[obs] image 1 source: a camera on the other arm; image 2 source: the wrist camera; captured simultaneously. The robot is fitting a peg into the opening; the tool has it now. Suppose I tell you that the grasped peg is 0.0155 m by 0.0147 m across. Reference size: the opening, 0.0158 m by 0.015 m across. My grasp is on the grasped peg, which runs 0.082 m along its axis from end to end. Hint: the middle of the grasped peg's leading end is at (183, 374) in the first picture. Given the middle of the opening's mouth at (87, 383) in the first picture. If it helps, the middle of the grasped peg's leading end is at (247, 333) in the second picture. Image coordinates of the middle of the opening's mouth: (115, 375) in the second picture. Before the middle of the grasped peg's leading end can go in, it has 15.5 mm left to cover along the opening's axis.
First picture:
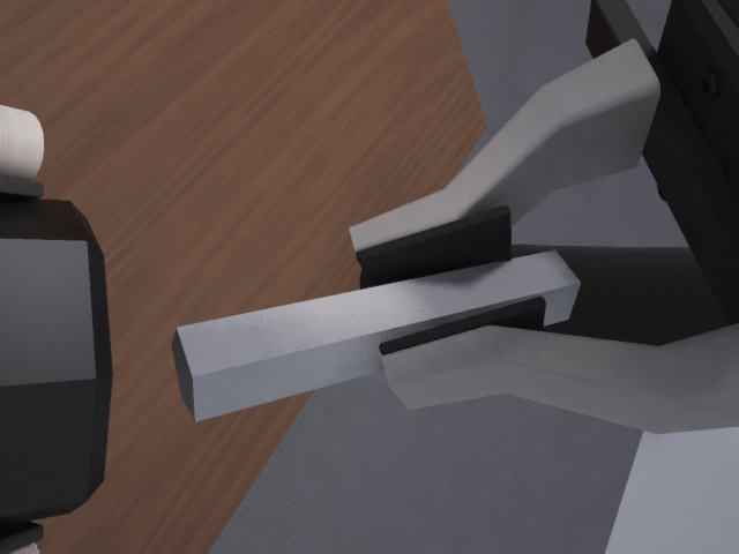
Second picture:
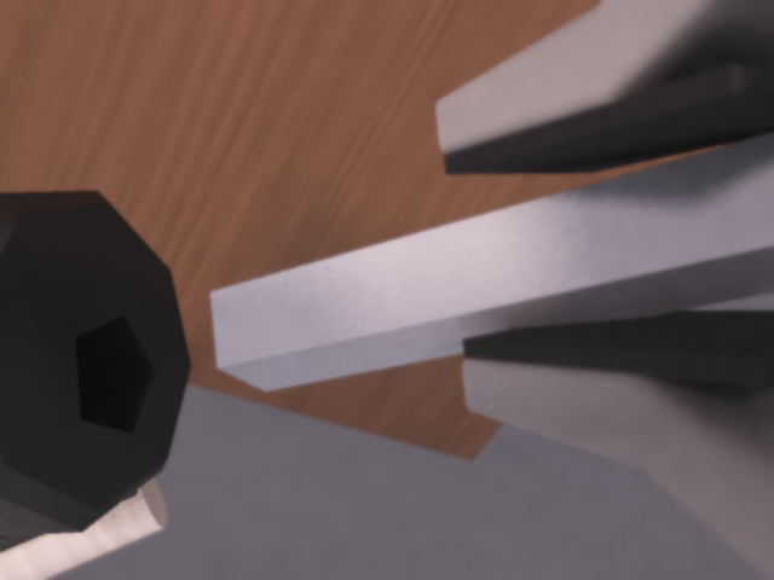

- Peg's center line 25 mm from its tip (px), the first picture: (322, 340)
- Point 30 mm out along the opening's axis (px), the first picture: (283, 366)
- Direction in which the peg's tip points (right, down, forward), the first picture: [-0.88, 0.17, -0.45]
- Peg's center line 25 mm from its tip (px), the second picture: (419, 291)
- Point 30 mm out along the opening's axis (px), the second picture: (336, 350)
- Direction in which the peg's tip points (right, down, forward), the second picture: [-0.89, 0.22, 0.40]
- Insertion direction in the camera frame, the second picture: [-0.96, 0.13, 0.24]
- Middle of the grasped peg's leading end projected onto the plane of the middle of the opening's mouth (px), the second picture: (145, 345)
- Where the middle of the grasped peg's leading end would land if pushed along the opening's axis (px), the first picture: (79, 382)
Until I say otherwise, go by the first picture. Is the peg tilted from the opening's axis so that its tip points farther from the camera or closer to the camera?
Farther
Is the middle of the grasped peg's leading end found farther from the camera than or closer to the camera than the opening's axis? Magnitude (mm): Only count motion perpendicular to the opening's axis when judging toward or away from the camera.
7.5 mm farther
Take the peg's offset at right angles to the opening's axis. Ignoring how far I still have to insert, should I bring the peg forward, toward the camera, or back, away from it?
I should bring it forward.
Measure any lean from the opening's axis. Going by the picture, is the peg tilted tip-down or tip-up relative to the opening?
tip-down
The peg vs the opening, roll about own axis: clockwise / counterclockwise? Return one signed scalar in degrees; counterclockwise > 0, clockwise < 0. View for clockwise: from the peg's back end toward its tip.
-5
